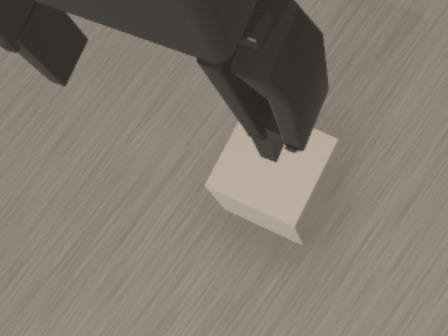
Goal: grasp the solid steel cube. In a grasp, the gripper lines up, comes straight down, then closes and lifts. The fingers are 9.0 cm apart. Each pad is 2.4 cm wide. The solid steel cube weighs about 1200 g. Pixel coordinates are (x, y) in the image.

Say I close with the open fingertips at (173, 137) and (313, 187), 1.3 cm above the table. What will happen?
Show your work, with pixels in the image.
Way in: a finger hits the solid steel cube at (315, 147).
Answer: A finger hits the solid steel cube on the way in.
